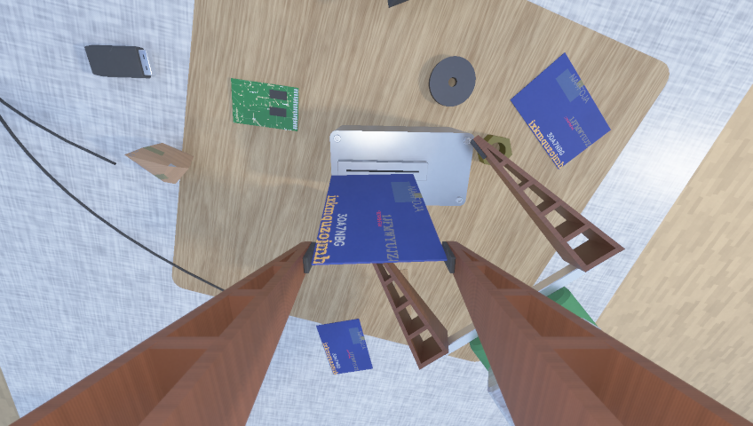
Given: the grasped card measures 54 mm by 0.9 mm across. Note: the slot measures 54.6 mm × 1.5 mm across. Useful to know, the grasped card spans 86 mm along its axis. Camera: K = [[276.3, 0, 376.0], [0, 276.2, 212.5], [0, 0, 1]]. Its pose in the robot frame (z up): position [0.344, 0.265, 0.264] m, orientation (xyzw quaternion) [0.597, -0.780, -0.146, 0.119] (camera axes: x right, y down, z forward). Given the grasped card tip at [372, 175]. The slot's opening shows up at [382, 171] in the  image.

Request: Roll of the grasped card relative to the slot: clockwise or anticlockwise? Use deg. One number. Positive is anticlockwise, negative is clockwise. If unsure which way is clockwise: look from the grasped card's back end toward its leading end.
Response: 1
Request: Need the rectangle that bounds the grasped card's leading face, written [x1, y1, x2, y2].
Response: [333, 173, 411, 176]
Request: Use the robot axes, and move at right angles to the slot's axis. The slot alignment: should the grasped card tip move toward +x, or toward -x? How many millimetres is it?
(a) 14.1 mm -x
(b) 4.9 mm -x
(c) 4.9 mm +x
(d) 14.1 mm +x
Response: b
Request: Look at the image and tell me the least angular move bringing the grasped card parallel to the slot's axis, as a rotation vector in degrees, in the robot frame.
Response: [0, 10, 0]
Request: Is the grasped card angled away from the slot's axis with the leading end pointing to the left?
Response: Yes
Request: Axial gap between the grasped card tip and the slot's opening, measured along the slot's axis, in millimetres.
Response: Can't tell exactly when looking along the axis: roughly 9 to 31 mm. A look from the side would settle it.
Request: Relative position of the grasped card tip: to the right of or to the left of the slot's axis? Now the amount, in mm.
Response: Left, 7.5 mm
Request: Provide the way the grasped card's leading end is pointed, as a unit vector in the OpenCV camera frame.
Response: [-0.05, -0.52, 0.85]
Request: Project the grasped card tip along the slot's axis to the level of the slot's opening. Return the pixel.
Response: [372, 167]
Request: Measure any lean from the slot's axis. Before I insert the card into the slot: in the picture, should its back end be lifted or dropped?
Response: Lifted
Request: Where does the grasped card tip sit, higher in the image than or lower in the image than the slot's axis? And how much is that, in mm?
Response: Higher, 3.0 mm
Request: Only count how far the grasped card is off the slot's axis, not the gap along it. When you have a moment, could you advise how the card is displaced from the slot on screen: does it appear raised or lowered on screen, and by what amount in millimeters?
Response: Raised, 3.0 mm
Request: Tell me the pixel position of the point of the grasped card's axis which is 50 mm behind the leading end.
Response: [375, 214]
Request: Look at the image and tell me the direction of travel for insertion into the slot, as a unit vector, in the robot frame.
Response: [0.00, 0.00, -1.00]
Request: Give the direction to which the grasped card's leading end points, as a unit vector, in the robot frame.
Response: [0.17, -0.01, -0.99]
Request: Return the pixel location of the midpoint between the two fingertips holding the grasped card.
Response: [378, 248]
